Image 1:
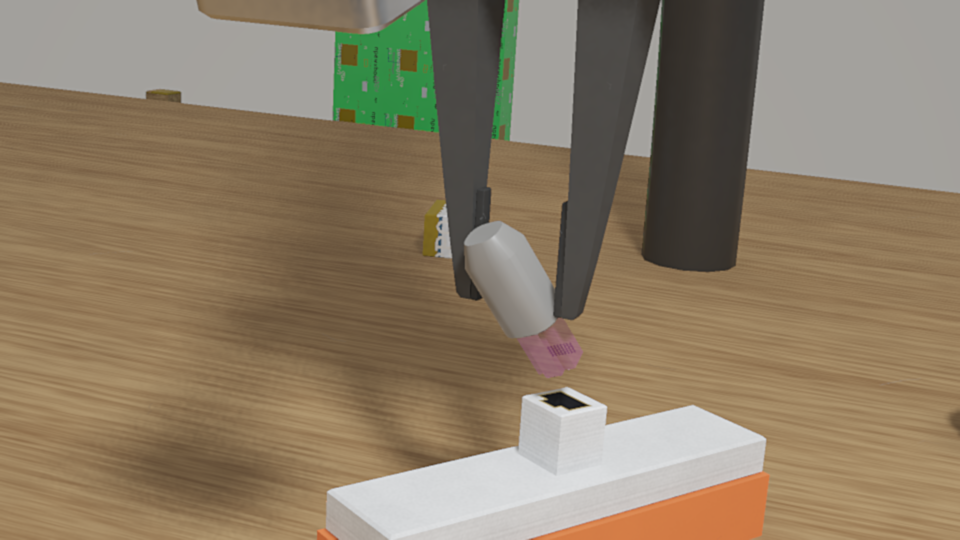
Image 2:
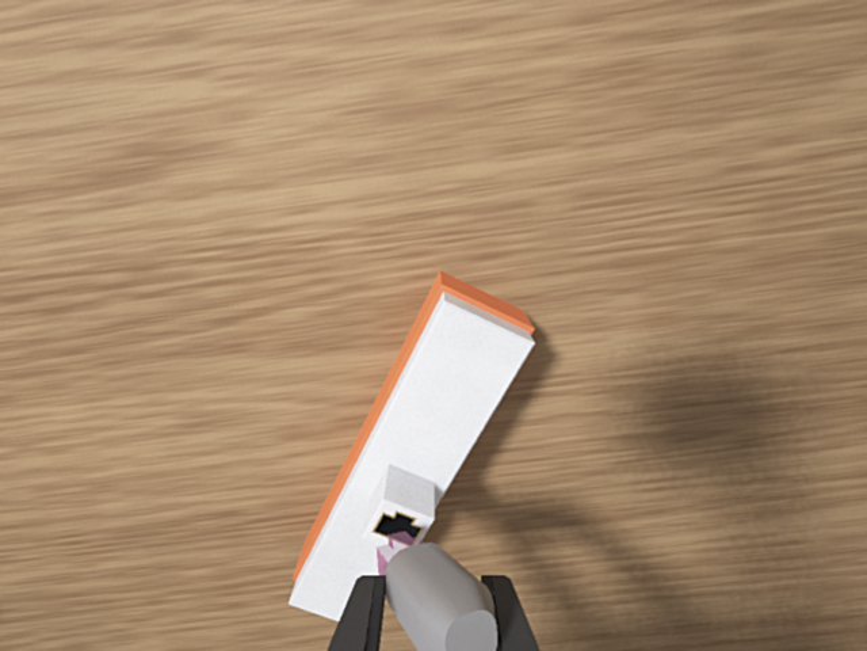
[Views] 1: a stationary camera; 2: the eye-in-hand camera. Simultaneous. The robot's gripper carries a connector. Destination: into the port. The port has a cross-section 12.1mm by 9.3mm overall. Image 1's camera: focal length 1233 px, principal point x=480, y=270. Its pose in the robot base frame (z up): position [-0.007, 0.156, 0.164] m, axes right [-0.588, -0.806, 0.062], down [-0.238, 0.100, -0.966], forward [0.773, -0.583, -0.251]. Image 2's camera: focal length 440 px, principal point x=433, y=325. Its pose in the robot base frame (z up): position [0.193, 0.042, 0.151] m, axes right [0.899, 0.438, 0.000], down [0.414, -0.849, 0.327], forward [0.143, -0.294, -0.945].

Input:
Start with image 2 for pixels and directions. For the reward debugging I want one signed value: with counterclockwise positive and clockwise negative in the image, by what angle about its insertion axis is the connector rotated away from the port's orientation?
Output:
26°
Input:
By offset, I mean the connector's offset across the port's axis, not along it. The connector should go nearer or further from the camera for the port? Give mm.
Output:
Further, 2 mm.
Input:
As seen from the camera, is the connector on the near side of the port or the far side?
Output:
near
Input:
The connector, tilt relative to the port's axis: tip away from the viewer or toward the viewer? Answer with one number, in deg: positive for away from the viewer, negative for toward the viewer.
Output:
29
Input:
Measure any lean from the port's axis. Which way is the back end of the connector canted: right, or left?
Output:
It's canted right.
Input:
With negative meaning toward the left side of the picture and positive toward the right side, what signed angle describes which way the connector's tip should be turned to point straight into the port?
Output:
+20°
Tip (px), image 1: x=561, y=363
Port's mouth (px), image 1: x=564, y=400
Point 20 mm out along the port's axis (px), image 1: x=570, y=329
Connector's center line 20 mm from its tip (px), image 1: x=526, y=305
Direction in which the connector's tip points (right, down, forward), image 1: [0.48, 0.78, 0.40]
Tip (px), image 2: x=397, y=554
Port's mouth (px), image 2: x=397, y=529
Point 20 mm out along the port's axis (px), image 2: x=391, y=590
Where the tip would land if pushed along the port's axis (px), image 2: x=400, y=523
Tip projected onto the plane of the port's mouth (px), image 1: x=558, y=402
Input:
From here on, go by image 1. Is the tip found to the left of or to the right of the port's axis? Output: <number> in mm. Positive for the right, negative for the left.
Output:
-2
